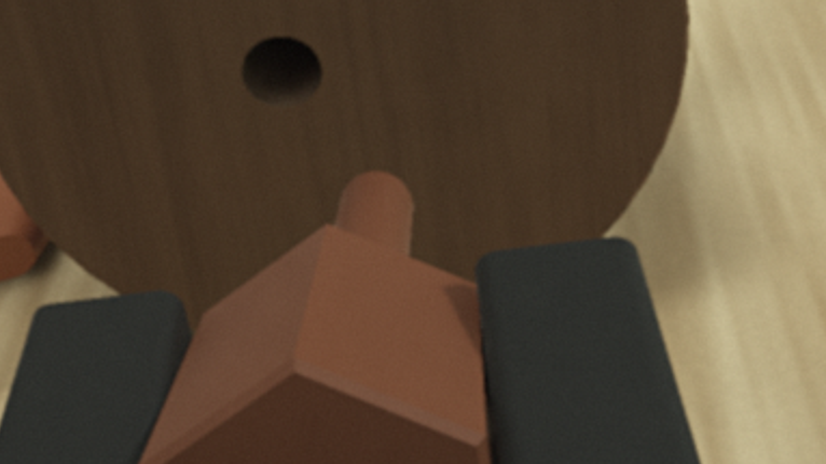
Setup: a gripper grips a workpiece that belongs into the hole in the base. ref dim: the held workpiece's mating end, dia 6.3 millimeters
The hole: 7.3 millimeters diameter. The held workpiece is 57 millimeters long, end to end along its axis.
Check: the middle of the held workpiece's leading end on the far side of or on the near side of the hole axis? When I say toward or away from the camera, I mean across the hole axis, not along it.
Far side
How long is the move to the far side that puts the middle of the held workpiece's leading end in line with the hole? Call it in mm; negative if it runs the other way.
-8.4
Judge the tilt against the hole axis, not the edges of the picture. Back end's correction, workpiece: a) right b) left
a
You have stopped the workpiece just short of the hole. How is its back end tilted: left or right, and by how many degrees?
Left, 4°
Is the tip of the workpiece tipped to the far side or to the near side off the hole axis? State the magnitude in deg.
15° to the far side
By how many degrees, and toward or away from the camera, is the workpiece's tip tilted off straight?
15 degrees, away from the camera.
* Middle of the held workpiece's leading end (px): (376, 204)
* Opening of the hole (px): (281, 72)
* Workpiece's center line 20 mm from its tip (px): (363, 286)
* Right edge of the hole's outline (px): (322, 73)
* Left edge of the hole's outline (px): (241, 71)
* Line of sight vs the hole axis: 28°
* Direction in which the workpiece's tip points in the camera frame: [0.11, -0.22, 0.97]
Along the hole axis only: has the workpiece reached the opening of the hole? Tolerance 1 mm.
No
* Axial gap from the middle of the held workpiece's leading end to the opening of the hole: 8.5 mm
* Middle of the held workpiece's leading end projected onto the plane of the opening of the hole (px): (374, 154)
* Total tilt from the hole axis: 16°
